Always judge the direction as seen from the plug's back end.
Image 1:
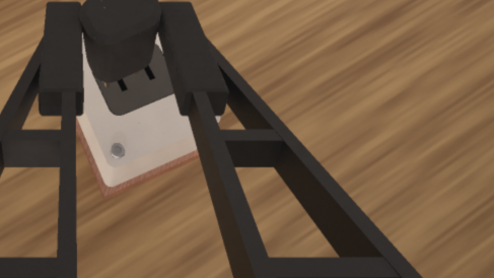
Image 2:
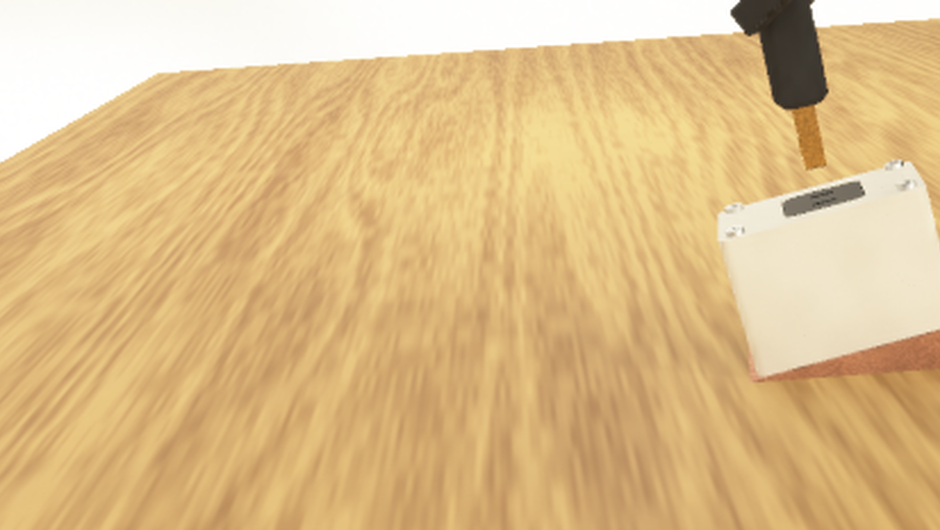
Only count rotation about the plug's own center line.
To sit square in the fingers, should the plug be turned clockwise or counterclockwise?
Clockwise
